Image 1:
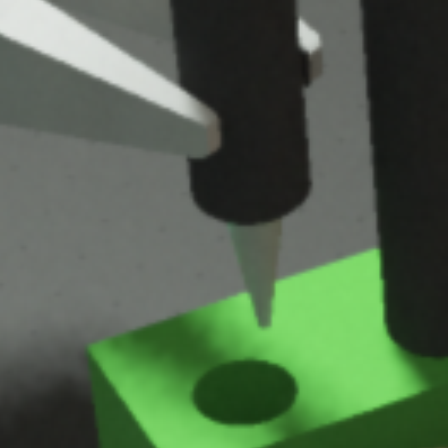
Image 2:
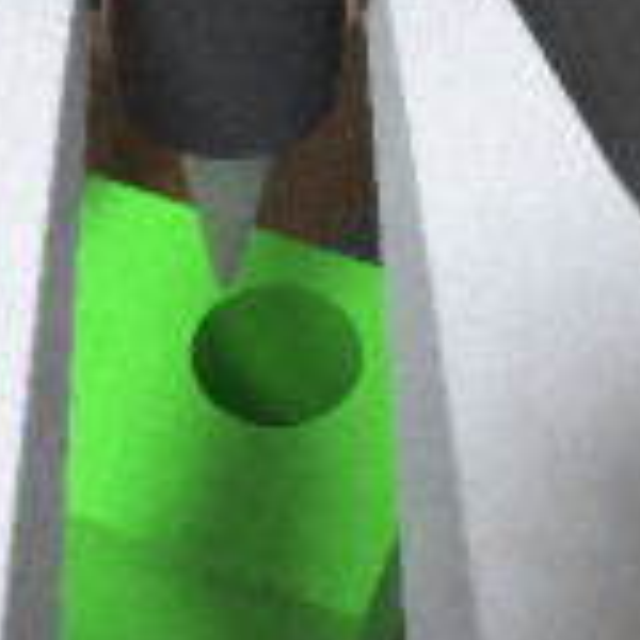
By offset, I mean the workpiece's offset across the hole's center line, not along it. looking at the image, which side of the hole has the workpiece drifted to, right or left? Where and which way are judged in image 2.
left
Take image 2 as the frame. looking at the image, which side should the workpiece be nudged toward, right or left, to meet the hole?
right
